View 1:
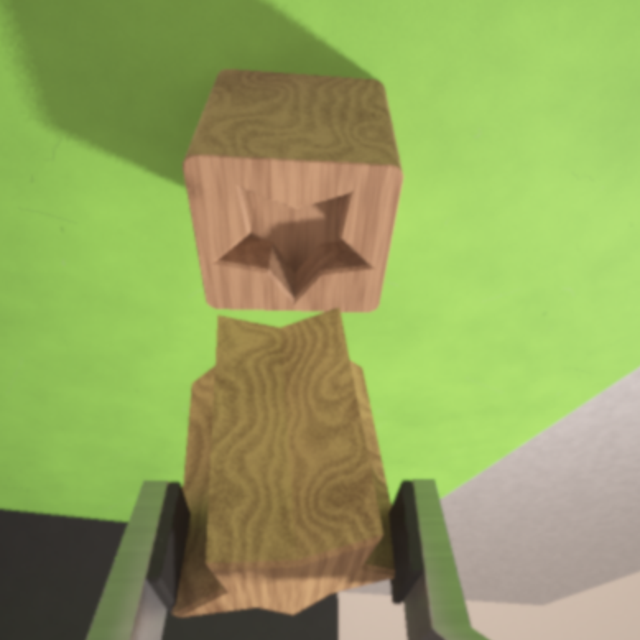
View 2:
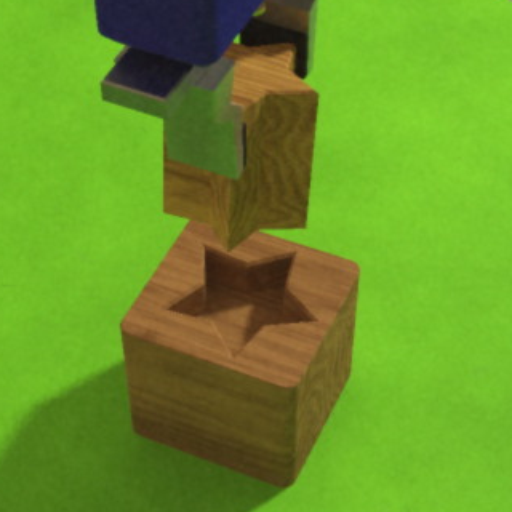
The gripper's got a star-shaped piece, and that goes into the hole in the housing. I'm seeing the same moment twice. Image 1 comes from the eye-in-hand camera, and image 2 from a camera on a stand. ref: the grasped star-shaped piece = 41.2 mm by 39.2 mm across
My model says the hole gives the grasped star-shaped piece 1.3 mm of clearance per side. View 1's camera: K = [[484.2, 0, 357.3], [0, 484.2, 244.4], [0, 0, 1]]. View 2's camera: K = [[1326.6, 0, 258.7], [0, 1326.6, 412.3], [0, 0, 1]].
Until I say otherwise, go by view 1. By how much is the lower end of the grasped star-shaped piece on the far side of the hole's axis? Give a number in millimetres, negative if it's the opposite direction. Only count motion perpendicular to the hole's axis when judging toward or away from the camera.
-0.4
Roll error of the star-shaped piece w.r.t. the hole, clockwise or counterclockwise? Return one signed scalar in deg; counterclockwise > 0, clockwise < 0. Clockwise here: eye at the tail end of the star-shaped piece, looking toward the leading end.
-1
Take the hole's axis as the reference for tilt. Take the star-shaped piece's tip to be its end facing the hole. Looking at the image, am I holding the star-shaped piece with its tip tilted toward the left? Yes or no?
Yes
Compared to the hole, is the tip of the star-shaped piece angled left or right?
Left.
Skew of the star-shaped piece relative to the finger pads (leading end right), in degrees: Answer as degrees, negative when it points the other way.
-7
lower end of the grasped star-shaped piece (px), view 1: (280, 356)
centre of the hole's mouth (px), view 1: (294, 246)
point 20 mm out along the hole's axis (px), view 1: (291, 297)
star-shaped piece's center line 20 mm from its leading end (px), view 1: (285, 438)
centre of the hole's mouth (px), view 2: (242, 295)
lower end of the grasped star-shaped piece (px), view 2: (237, 208)
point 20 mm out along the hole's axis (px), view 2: (241, 250)
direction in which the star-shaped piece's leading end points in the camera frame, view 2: [-0.05, 0.69, 0.72]
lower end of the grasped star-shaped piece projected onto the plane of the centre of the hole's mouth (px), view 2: (238, 298)
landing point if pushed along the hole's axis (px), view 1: (289, 245)
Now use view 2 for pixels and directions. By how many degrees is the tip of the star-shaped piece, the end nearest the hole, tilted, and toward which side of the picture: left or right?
3° to the left
